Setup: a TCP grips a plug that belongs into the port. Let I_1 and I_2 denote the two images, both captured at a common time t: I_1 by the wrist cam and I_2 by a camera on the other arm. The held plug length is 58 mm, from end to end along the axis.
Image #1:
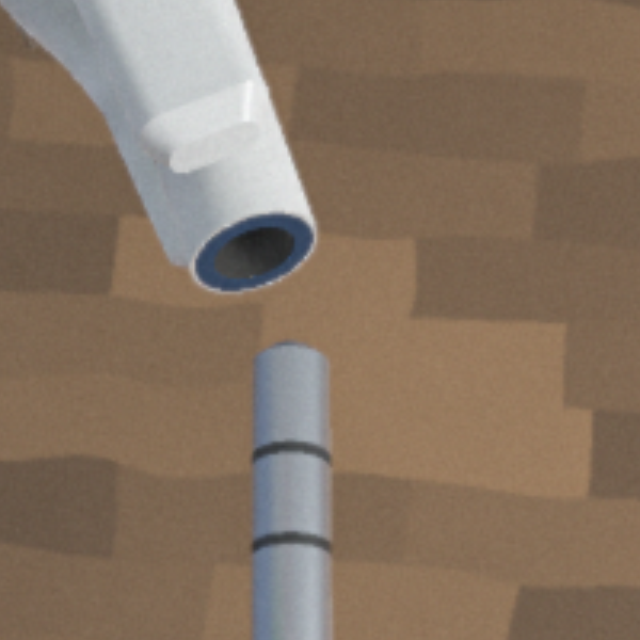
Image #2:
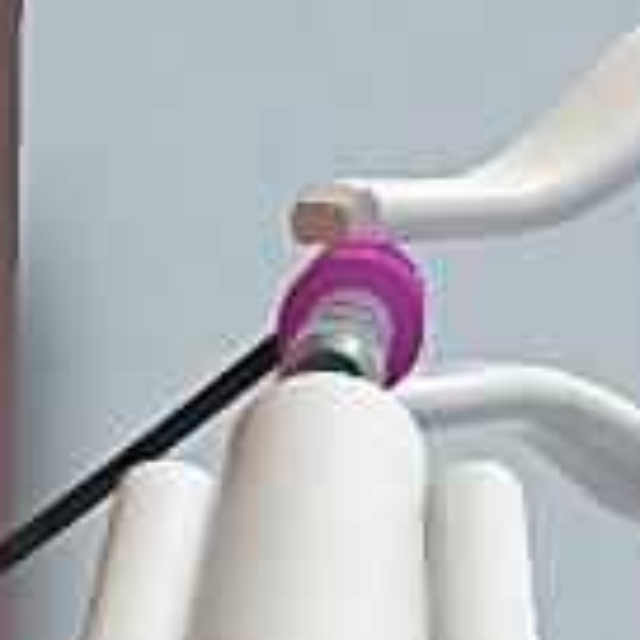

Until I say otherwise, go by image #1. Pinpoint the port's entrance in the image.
(254, 253)

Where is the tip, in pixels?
(290, 354)

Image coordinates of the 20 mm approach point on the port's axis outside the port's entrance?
(330, 469)

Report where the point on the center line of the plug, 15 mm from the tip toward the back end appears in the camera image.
(291, 528)

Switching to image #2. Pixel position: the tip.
(327, 385)

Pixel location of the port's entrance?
(325, 462)

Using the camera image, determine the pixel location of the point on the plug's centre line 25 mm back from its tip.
(347, 336)

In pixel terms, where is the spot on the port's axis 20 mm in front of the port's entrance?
(338, 315)

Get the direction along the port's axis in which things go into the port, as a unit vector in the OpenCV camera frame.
[0.00, 0.41, -0.91]

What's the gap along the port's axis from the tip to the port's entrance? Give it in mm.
9.4 mm

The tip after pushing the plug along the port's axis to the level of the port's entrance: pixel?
(320, 460)

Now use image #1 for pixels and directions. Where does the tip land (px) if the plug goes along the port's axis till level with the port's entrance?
(255, 254)

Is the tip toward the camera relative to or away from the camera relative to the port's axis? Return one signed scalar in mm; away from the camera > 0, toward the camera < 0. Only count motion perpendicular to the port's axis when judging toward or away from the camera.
0.3

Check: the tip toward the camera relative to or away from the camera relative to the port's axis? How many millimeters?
away, 0.3 mm

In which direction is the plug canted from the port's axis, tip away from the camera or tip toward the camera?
away

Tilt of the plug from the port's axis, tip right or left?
right

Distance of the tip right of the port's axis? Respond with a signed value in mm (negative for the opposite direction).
0.1
